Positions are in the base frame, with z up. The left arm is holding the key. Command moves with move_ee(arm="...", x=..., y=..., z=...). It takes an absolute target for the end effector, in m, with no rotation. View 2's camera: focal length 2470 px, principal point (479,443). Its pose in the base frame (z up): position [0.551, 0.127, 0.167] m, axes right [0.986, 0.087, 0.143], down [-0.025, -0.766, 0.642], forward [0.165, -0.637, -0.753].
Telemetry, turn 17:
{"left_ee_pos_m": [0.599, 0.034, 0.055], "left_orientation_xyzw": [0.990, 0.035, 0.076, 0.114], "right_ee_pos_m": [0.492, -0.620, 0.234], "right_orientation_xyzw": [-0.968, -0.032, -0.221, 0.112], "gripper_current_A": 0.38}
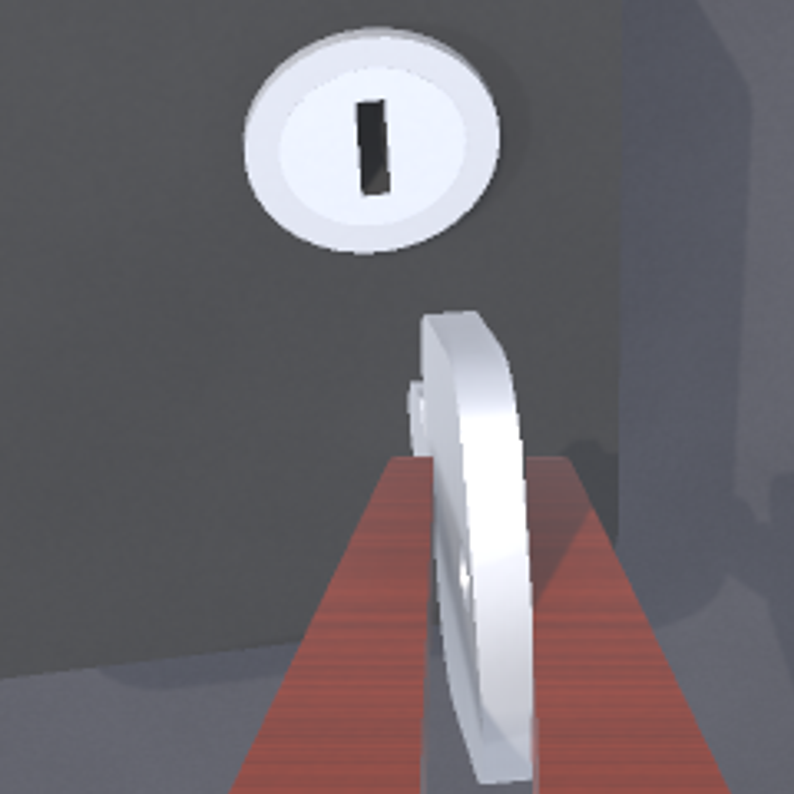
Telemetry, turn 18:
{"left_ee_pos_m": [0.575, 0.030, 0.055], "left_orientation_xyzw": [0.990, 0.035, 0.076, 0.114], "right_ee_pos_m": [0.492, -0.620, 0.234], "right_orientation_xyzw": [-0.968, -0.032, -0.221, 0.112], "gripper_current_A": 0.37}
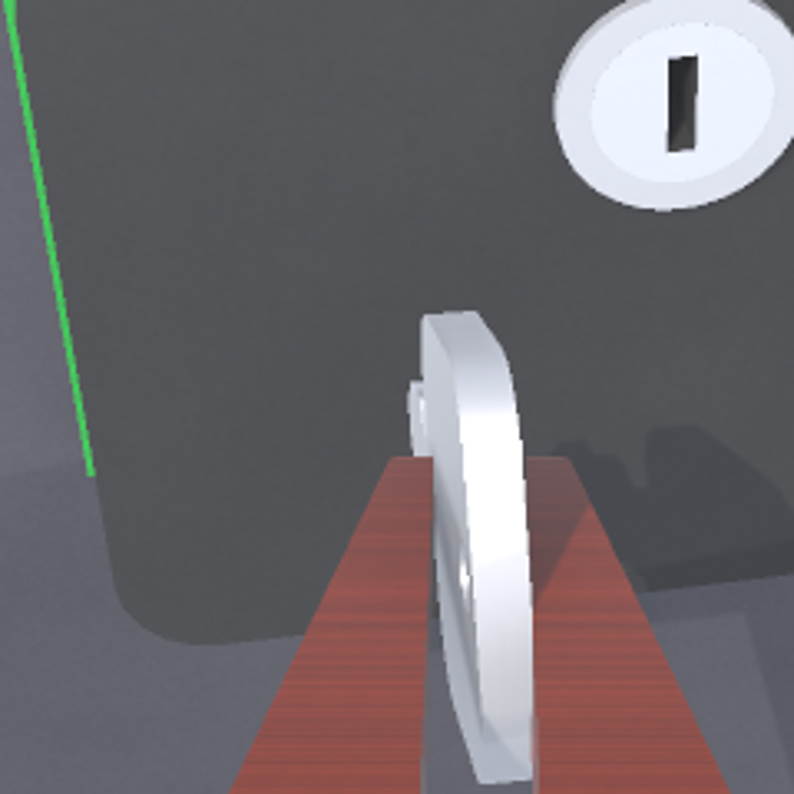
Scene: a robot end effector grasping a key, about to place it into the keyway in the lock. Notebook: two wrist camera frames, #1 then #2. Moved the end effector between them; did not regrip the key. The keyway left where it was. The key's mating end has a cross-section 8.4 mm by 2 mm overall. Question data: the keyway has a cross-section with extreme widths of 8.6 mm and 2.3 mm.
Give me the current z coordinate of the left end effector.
0.055

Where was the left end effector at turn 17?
[0.599, 0.034, 0.055]

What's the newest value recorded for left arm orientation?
[0.990, 0.035, 0.076, 0.114]
